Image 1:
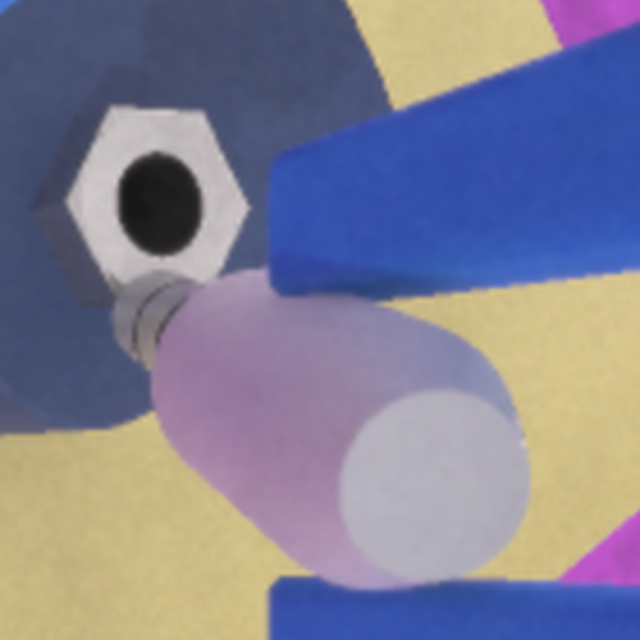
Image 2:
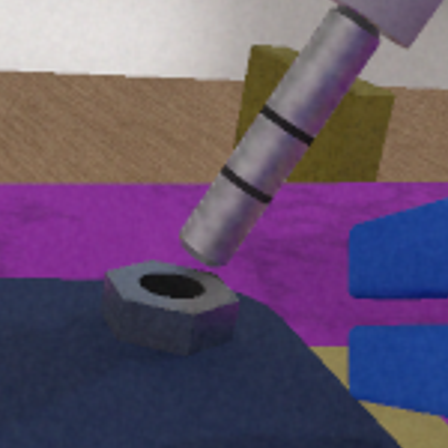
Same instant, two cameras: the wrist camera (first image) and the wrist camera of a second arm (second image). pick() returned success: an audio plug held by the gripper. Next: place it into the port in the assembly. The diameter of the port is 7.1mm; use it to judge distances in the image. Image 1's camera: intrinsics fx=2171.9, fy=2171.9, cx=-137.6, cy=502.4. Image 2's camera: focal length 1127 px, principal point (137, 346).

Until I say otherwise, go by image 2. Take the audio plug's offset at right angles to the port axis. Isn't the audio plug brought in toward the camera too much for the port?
No
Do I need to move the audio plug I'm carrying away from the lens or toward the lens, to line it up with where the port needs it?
I need to move it toward the lens.
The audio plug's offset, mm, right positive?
2.3 mm
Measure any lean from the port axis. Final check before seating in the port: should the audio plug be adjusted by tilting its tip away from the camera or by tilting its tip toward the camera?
It should be adjusted by tilting its tip 7.8° away from the camera.
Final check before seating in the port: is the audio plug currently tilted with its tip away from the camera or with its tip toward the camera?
It is tilted with its tip 7.8° toward the camera.
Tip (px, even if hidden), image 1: (157, 316)
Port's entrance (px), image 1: (159, 204)
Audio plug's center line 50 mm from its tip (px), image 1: (366, 444)
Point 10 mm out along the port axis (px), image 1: (249, 184)
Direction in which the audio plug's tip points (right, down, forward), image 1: [-0.05, -0.20, 0.98]
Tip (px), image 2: (198, 255)
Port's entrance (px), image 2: (171, 285)
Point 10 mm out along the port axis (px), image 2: (186, 194)
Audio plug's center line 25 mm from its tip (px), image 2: (332, 59)
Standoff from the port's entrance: 0.11 cm
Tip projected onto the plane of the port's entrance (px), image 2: (196, 265)
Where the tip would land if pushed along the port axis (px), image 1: (148, 317)
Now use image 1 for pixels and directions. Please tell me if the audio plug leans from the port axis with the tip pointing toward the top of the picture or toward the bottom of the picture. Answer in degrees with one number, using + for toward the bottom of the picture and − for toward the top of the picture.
-6.7
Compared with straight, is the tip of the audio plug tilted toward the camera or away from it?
The tip is tilted 25.0° away from the camera.
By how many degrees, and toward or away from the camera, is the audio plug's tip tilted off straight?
25.0 degrees, away from the camera.
